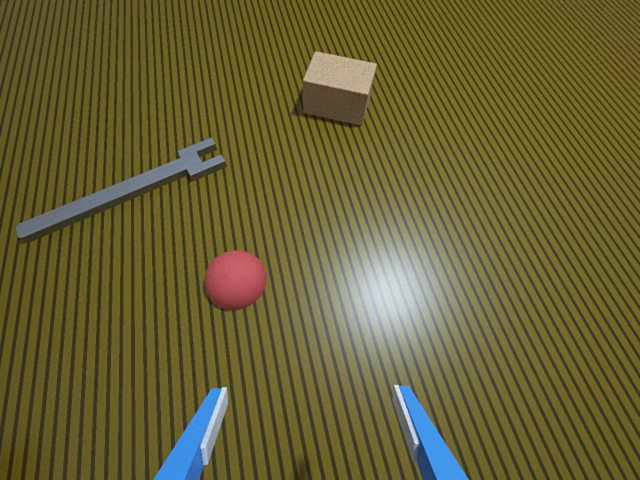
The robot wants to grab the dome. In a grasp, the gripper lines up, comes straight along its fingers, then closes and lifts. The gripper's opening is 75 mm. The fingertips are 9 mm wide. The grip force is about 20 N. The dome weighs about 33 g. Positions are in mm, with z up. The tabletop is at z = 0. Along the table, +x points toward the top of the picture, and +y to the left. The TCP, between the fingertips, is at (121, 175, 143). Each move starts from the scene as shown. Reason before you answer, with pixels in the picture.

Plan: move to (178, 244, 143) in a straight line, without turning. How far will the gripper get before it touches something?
Path of the gripper's tip: (311, 393) to (179, 272)
Height above the table: 143 mm to 143 mm
Nothing is in the way.
Answer: All the way

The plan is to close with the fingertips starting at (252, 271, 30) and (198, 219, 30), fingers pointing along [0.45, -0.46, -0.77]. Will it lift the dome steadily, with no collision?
Open fingertips: (211, 235) and (262, 291)
Their height above the table: 30 mm
Way in: clear.
The fingers overlap it by 2 mm from their tips.
They meet a corner or a slope.
That's too steep for friction to hold.
Answer: No
